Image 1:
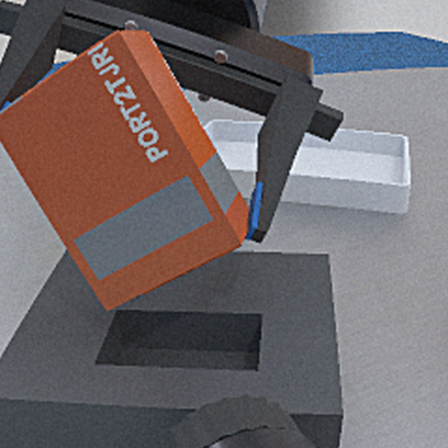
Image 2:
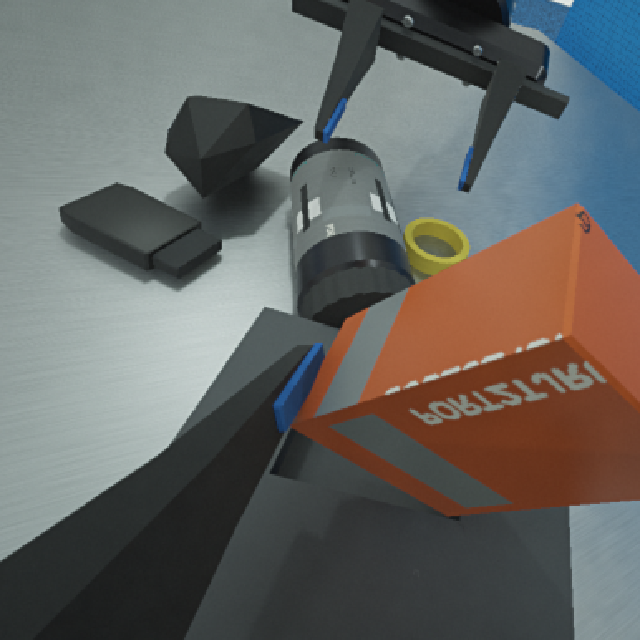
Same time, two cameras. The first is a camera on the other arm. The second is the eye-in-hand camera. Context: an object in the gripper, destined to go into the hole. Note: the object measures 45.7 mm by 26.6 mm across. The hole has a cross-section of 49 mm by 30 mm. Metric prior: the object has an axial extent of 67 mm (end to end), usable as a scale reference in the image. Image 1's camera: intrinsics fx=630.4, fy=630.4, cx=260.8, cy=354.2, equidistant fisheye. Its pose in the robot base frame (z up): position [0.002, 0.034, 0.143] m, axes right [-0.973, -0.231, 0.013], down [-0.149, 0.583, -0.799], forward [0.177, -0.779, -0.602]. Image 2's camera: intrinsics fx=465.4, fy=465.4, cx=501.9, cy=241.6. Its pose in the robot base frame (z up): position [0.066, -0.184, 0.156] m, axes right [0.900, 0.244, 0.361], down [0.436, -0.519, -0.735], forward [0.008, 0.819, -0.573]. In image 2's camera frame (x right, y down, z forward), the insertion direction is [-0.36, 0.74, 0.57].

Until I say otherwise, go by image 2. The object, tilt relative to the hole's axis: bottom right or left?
Left
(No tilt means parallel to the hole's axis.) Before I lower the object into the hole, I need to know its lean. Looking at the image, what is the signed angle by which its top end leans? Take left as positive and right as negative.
-30°
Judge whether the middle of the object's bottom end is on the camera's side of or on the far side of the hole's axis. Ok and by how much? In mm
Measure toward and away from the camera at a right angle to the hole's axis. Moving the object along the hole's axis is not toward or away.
Camera's side, 6 mm
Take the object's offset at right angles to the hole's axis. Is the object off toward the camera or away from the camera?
toward the camera
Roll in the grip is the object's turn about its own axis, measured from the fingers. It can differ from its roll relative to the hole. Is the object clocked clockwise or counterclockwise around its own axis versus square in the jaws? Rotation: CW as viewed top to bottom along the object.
Clockwise
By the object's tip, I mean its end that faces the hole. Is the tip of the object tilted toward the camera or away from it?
away
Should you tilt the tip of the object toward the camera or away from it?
toward
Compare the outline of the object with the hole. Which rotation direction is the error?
Clockwise
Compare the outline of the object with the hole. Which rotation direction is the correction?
Counterclockwise
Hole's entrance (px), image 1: (181, 338)
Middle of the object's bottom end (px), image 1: (182, 264)
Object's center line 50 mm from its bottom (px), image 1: (96, 120)
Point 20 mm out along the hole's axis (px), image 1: (177, 282)
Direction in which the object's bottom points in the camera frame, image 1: [0.47, 0.80, 0.38]
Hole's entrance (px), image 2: (384, 442)
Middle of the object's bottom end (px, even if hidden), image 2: (394, 418)
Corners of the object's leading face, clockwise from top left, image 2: (345, 324), (468, 413), (443, 511), (291, 424)
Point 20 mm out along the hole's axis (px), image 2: (401, 403)
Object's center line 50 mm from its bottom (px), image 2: (569, 371)
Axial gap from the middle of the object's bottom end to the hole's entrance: 23 mm
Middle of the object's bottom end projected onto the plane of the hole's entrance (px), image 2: (375, 462)
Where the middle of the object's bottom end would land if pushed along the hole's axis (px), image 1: (186, 327)
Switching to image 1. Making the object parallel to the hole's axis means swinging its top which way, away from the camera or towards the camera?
Towards
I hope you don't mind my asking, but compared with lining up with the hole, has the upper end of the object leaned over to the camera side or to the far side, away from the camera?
Far side
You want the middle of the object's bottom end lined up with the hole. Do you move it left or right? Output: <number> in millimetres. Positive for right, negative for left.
-2
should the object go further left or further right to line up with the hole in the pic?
further left
